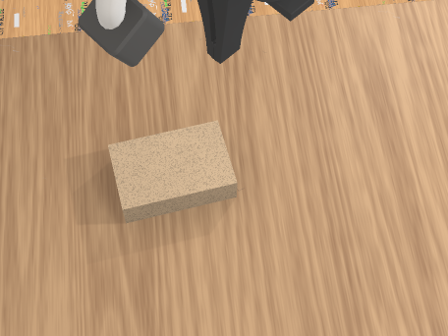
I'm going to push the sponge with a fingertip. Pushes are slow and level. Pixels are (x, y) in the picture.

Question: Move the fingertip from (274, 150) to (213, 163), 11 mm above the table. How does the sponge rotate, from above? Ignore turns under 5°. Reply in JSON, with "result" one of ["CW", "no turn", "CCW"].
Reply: {"result": "no turn"}
